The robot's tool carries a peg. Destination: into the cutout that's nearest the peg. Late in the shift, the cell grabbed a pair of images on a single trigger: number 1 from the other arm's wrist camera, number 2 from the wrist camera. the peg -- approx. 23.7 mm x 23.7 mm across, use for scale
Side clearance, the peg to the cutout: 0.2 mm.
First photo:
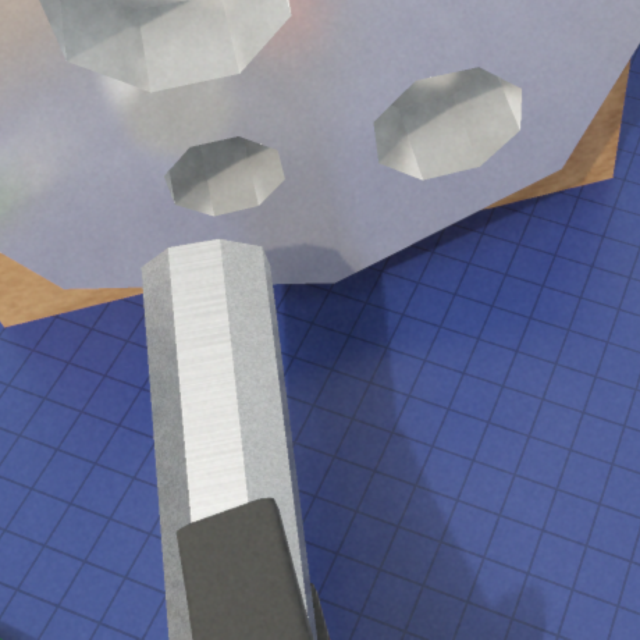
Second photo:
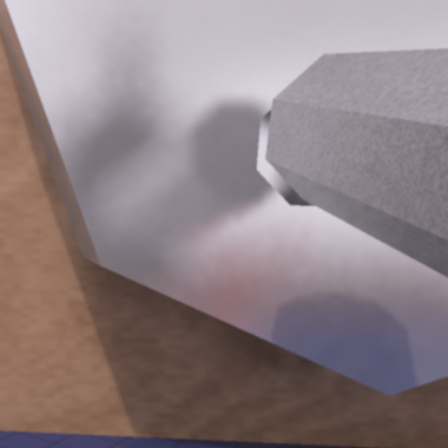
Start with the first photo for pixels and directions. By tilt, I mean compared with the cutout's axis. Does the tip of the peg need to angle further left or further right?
Further left
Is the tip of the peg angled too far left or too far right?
Too far right
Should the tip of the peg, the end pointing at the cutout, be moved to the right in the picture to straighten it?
No
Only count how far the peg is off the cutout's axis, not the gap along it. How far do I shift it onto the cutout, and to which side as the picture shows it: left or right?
7.1 mm to the right
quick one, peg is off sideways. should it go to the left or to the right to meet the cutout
to the right
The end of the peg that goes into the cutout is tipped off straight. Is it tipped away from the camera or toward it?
toward
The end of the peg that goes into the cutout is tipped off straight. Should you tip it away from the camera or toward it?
away
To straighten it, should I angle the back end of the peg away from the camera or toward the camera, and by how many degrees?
Toward the camera, 12 degrees
